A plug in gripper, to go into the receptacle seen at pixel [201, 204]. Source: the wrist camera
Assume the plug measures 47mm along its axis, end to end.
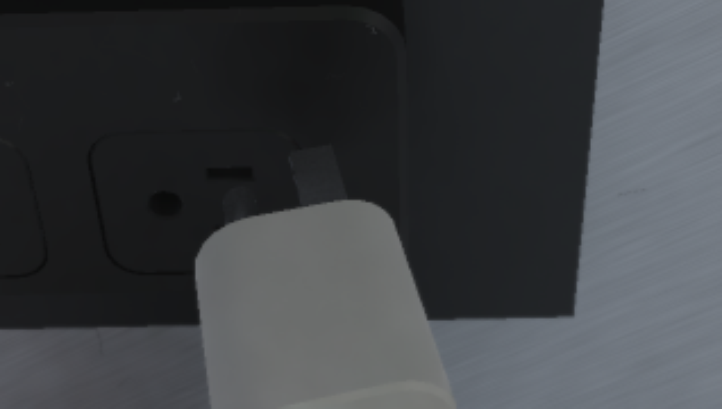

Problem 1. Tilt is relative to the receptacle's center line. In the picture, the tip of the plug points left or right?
left

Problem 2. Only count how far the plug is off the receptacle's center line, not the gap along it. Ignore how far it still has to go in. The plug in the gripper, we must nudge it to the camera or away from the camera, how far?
Away from the camera, 14.8 mm.

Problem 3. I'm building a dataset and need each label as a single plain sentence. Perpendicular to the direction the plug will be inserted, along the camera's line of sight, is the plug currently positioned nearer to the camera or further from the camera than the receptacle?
It is positioned nearer to the camera.

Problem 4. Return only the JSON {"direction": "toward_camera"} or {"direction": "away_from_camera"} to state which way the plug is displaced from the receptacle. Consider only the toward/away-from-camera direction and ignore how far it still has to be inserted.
{"direction": "toward_camera"}

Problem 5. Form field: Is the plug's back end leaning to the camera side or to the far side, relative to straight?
The back end leans 3.6° to the camera side.

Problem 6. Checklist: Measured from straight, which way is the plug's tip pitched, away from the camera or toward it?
The tip is pitched 3.6° away from the camera.

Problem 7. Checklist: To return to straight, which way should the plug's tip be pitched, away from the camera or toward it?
The tip should be pitched 3.6° toward the camera.

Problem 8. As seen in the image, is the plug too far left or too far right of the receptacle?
Too far right

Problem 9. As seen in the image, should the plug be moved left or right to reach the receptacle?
Left
